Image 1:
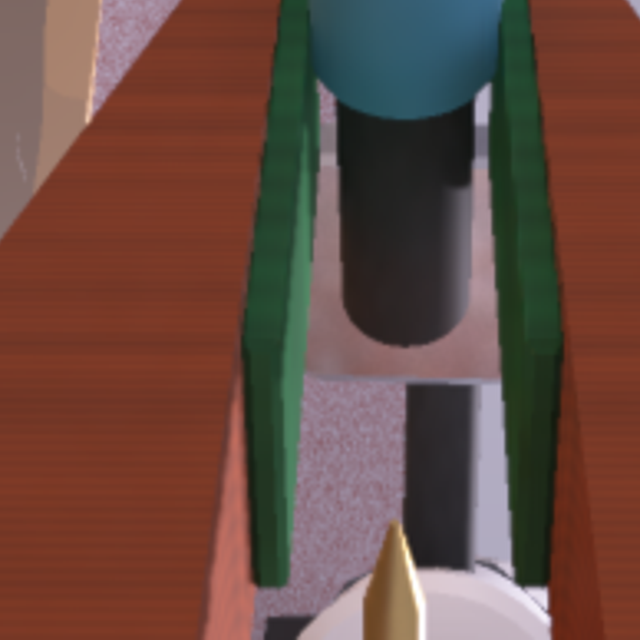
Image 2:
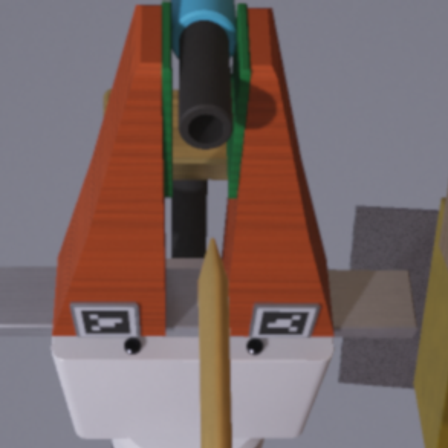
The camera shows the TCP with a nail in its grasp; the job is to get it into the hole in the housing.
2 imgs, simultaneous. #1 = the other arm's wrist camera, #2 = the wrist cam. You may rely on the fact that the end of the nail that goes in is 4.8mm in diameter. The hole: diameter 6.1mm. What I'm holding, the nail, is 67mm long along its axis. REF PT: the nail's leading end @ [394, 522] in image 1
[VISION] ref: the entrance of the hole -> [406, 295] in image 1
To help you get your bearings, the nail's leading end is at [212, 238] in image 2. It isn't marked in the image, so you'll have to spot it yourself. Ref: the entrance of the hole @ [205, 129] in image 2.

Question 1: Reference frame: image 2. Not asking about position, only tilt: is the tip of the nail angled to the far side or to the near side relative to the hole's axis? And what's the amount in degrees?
19° to the near side

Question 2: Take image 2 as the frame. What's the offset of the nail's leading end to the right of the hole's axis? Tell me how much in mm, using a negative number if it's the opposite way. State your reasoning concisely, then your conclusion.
Tip at [212, 238], hole at [205, 129]
Gap along the axis ≈ 20.7 mm
Pushed straight in, it lands at [210, 151]
Its miss has a component of 3.8 px right
Scale that way ≈ 5.81 px/mm
Offset = 3.8 / 5.81 = 0.7 mm
Final answer: 0.7

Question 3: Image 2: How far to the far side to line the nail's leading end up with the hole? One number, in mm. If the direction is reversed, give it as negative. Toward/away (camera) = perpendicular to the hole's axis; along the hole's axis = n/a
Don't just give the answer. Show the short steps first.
Tip at [212, 238], hole at [205, 129]
Gap along the axis ≈ 20.7 mm
Pushed straight in, it lands at [210, 151]
Its miss has a component of 22.2 px to the far side
Scale that way ≈ 4.69 px/mm
Offset = 22.2 / 4.69 = 4.7 mm
Final answer: -4.7

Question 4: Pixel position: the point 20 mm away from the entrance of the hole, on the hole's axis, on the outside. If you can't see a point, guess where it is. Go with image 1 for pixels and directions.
[406, 461]

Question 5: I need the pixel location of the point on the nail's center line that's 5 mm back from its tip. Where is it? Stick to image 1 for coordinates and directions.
[393, 577]

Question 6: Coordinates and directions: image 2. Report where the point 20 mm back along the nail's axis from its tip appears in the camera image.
[214, 358]

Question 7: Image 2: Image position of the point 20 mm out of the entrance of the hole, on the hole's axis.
[207, 214]

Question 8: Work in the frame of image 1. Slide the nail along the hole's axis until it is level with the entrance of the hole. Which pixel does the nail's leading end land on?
[392, 351]
